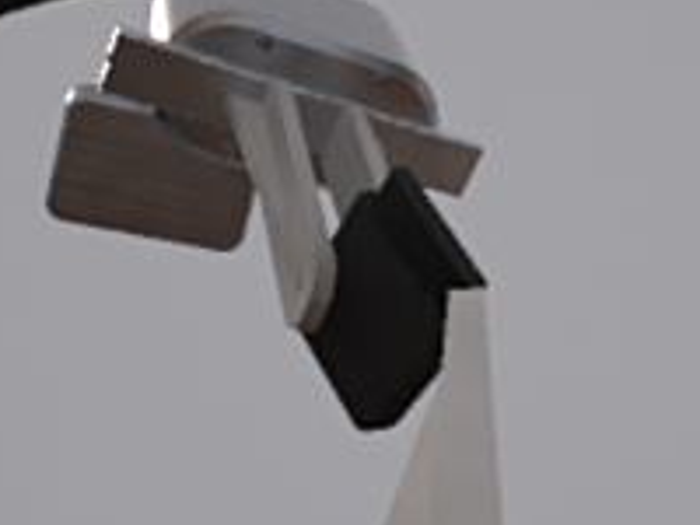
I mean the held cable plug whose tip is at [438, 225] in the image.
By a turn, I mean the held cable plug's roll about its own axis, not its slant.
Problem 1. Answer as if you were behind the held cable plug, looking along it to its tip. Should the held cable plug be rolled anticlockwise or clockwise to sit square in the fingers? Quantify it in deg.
28 degrees anticlockwise
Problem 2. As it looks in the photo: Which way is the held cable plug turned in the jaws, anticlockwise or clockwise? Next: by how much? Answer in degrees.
28 degrees anticlockwise
